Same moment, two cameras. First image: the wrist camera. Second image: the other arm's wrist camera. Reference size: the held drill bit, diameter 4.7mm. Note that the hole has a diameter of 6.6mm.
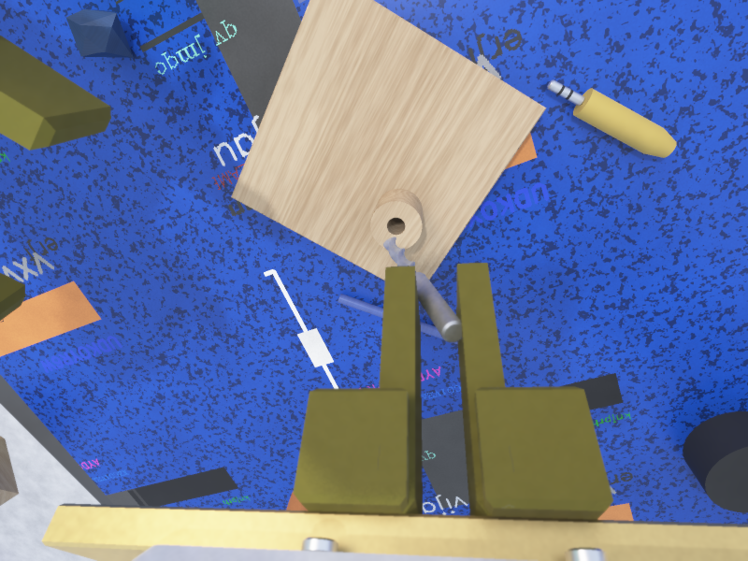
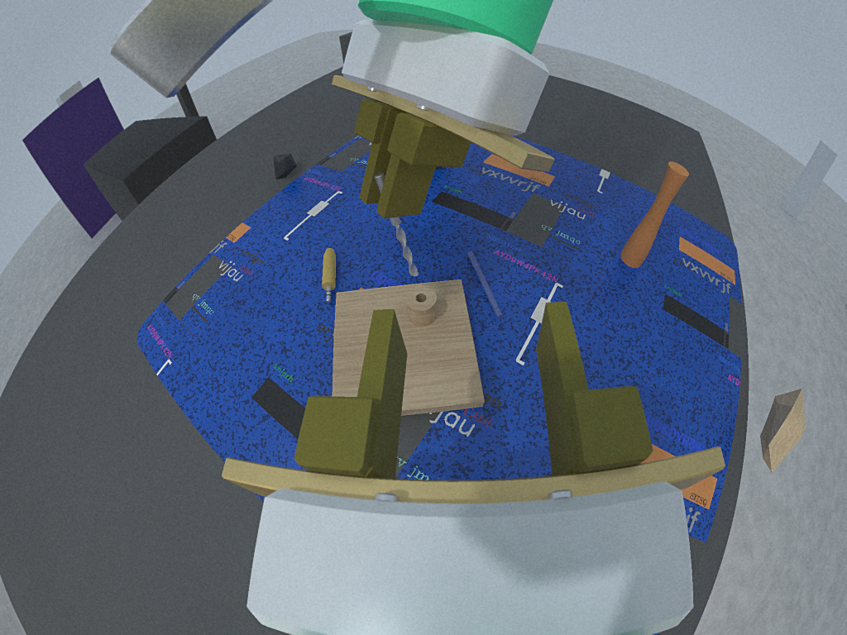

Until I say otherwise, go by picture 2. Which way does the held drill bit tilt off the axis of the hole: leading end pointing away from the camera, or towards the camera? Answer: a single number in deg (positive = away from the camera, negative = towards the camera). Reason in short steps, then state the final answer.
If it were straight, the held drill bit would be seen about 40° from end-on
It's seen about 53° from end-on
Its back end leans 53 - 40 = 13° away from the camera, so its leading end points towards the camera
So: -13
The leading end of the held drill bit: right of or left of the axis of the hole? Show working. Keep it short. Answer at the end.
Leading end at [414, 274], hole at [421, 297]
Gap along the axis ≈ 24.9 mm
Pushed straight in, it lands at [417, 300]
Its miss has a component of 4.2 px left
Scale that way ≈ 1.64 px/mm
Offset = 4.2 / 1.64 = 2.6 mm
So: left
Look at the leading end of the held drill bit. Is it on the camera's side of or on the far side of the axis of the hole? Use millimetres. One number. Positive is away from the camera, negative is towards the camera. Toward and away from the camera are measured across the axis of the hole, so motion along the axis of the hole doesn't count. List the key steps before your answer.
Picture 2: leading end at [414, 274], hole at [421, 297]
Picture 1: leading end at [389, 241], hole at [396, 226]
Let g be the gap along the axis, d the offset away from picture 2's camera, and s the offset to the right in picture 2
s ≈ -2.6 mm
In picture 2 it looks 12.9 mm out along the axis: 0.58 g + 0.81 d + 0.01 s = 12.9
In picture 1 it looks -1.0 mm across the axis (right is positive): 0.94 d - 0.34 s = -1.0
Solving: g = 25.1 mm, d = -2.0 mm
So: -2.0
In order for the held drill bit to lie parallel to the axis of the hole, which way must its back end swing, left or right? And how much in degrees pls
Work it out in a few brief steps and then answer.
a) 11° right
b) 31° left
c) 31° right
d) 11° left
Leading end at [414, 274]
50 mm back along its center line: [386, 194]
If it were straight, that would be at [407, 203]
The difference has a component of 20.9 px left
At about 2.22 px/mm, that's 20.9 / 2.22 = 9.4 mm
Its back end leans asin(9.4 / 50) = 11° that way, so its leading end points right
So: a
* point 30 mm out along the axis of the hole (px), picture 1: [389, 257]
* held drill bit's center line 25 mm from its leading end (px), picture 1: [408, 268]
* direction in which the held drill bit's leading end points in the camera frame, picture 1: [-0.17, -0.36, 0.92]
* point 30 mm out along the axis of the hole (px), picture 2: [418, 265]
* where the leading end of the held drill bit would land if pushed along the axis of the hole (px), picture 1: [394, 217]
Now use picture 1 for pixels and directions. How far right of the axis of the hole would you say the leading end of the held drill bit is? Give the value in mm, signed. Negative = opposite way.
-1.0
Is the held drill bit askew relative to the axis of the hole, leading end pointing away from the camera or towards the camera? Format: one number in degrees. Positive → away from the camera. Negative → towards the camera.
+7
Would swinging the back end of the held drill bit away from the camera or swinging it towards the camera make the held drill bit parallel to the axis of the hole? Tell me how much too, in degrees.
7° away
